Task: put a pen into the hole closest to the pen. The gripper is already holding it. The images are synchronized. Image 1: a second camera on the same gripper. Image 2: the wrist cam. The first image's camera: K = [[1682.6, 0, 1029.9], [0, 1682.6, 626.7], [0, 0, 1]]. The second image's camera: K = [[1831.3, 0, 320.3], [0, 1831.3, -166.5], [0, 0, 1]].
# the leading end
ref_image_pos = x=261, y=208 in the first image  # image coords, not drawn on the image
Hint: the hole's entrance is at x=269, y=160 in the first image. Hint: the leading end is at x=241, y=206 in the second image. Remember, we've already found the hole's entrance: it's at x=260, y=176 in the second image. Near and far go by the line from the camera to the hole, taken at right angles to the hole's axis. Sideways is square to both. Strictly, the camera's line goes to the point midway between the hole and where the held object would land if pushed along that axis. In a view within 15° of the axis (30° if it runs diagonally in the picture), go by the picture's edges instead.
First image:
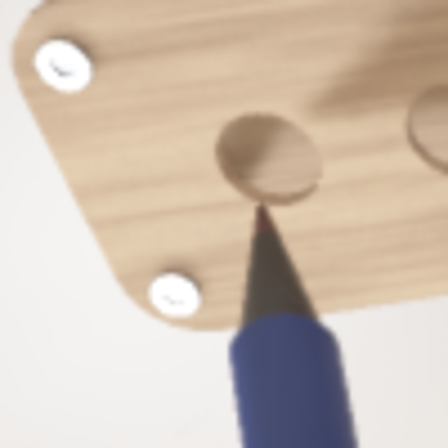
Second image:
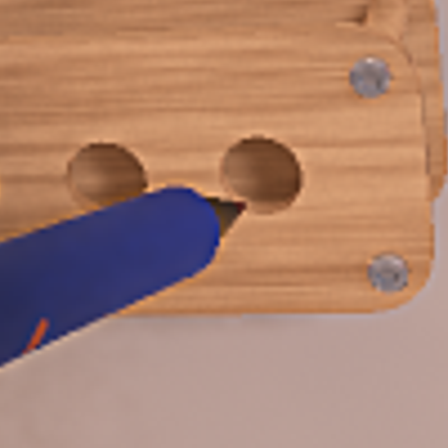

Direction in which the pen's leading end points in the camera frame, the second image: [0.31, 0.05, 0.95]
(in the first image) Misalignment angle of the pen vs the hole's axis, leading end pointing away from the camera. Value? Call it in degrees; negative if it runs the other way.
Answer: -8.8
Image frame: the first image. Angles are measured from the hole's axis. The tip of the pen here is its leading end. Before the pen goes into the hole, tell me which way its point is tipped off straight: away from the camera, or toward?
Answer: Toward
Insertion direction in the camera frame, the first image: [-0.16, -0.65, 0.74]
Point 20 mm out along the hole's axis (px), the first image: x=231, y=256
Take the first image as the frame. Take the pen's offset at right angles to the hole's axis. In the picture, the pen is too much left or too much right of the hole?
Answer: Too much right
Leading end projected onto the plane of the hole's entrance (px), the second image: x=255, y=171
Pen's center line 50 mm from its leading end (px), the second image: x=41, y=286
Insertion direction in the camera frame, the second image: [0.13, -0.25, 0.96]
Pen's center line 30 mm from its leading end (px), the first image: x=300, y=442
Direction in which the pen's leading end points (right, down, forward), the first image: [-0.33, -0.81, 0.48]
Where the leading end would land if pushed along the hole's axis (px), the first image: x=277, y=165
